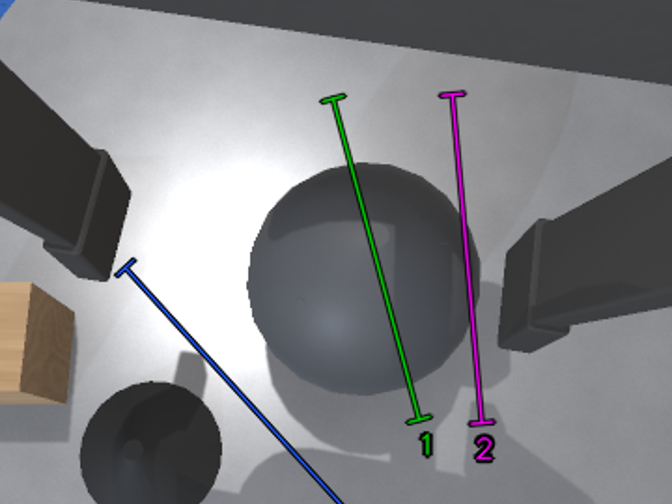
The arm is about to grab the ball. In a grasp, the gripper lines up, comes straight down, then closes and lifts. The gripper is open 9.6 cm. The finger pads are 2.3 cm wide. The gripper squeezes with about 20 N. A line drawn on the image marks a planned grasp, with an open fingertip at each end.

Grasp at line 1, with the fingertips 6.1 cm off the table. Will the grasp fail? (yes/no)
yes
